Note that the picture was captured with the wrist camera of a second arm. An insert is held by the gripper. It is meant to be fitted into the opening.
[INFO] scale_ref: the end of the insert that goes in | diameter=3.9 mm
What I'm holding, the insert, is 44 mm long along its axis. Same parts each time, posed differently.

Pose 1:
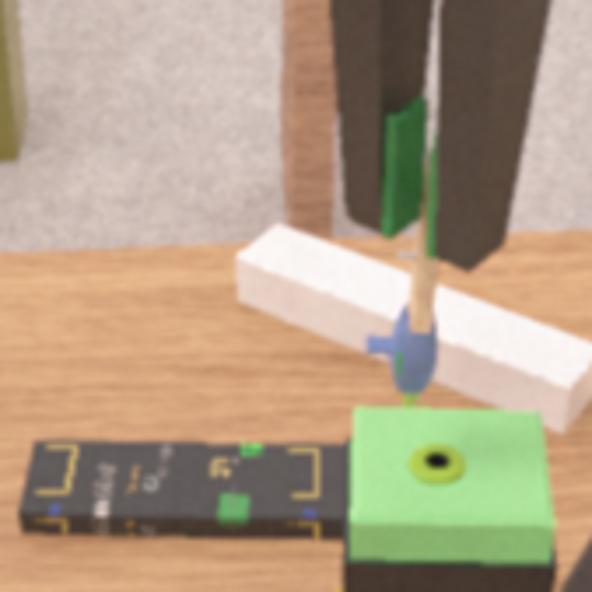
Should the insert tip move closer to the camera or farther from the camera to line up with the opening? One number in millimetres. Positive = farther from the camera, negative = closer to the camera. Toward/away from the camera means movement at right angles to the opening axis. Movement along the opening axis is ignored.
-3.1
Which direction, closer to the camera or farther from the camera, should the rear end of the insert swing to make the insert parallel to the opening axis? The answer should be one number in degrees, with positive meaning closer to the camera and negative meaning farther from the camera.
2
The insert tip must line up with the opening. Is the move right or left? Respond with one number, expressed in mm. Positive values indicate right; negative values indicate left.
5.6
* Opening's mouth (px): (437, 460)
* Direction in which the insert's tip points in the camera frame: [-0.13, 0.82, 0.55]

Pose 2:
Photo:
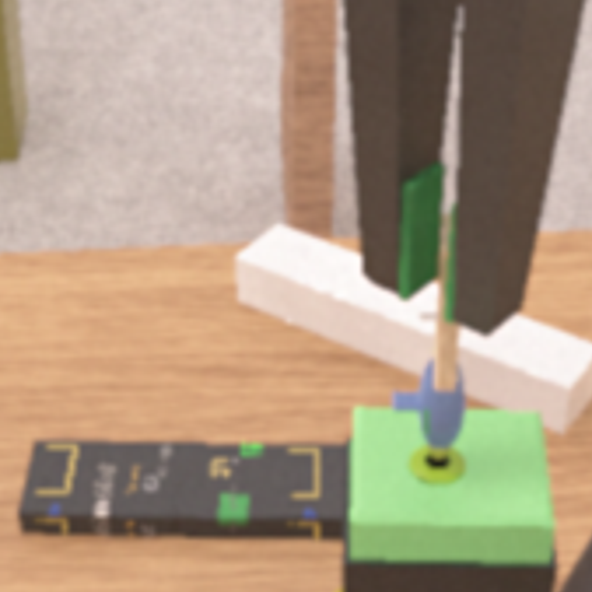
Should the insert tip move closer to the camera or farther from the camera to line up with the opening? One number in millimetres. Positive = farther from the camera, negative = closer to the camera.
0.0
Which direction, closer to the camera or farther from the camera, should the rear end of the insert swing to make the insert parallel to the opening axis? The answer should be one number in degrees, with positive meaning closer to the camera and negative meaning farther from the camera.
0
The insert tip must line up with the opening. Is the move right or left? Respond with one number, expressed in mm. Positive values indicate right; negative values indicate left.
0.0
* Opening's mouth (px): (437, 460)
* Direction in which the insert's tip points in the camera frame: [-0.06, 0.81, 0.58]

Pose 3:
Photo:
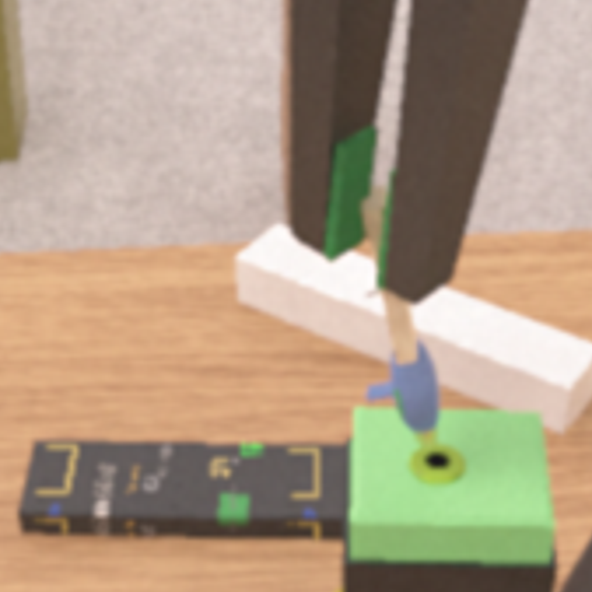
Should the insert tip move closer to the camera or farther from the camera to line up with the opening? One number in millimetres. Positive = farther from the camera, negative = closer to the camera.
1.1
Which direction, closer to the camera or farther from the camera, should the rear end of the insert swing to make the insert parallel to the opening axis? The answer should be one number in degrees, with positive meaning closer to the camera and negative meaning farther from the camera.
11
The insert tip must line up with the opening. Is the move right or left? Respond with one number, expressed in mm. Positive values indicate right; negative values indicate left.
1.6
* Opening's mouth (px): (437, 460)
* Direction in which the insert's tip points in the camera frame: [0.18, 0.90, 0.40]

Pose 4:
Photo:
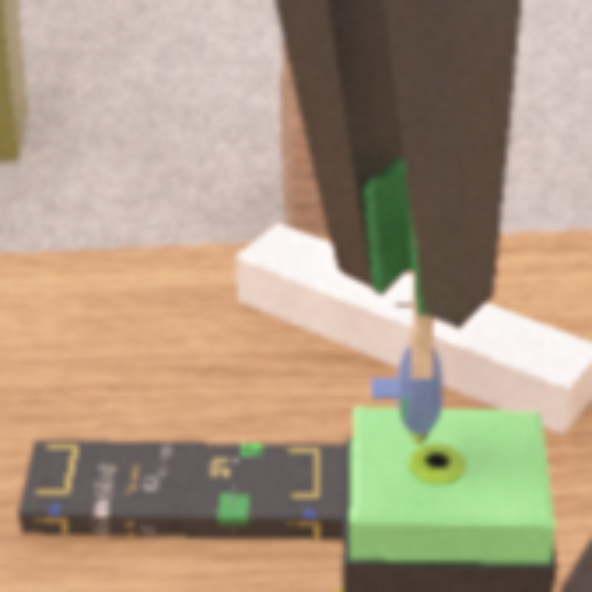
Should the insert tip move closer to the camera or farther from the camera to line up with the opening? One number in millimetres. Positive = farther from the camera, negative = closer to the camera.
-1.7
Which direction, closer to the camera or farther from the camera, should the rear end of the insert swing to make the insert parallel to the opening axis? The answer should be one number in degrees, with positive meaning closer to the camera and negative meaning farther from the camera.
-2
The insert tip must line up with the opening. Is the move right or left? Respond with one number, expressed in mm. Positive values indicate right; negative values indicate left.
3.4
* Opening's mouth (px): (437, 460)
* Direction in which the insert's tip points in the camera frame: [-0.04, 0.79, 0.61]

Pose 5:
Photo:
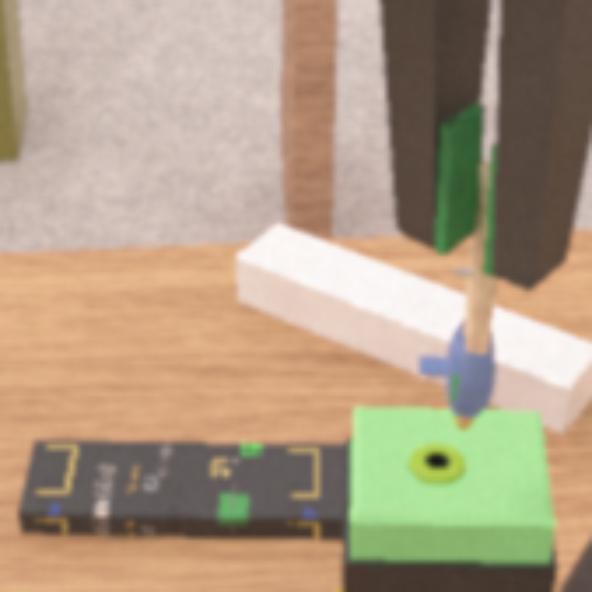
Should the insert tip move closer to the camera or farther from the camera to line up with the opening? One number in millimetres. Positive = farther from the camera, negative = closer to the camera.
8.6
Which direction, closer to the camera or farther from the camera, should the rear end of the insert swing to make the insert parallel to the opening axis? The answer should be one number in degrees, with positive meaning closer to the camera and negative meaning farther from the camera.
2
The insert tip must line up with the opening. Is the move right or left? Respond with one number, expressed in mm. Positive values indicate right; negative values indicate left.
-3.6
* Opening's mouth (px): (437, 460)
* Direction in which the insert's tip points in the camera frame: [-0.10, 0.83, 0.56]

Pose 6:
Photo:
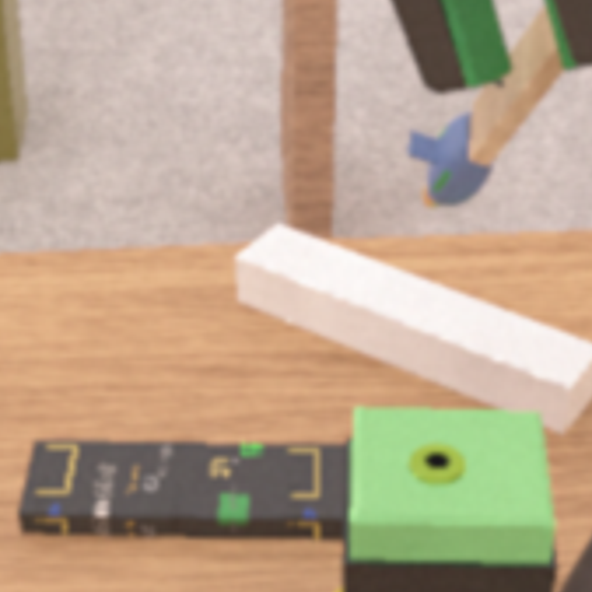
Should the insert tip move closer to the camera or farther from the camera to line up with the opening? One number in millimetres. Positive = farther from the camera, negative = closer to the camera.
0.8
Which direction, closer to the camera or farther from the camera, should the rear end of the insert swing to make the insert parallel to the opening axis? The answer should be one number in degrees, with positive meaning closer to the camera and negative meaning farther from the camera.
-23
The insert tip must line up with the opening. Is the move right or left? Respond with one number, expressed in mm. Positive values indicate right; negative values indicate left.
3.8
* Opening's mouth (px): (437, 460)
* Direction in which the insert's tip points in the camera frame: [-0.40, 0.47, 0.79]

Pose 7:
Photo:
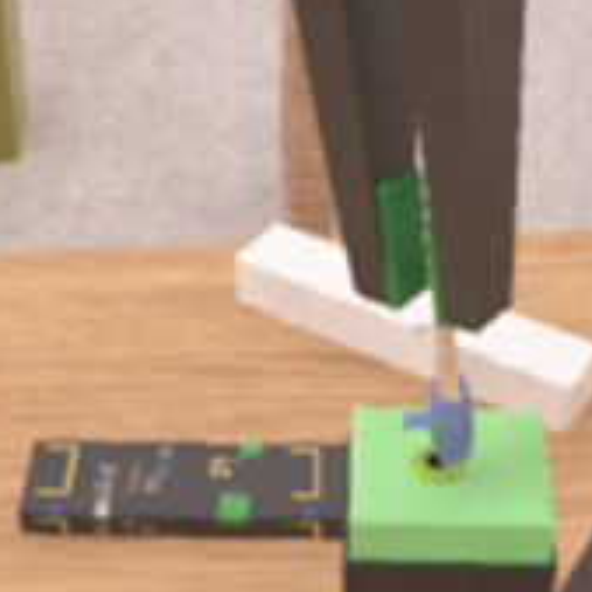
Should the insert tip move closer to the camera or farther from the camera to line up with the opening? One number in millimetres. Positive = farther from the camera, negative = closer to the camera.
3.2
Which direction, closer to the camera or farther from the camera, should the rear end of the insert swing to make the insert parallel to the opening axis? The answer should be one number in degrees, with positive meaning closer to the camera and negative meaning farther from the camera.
5
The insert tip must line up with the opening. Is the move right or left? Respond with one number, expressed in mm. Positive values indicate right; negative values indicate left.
-3.1
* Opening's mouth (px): (437, 460)
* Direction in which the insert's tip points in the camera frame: [0.06, 0.86, 0.50]
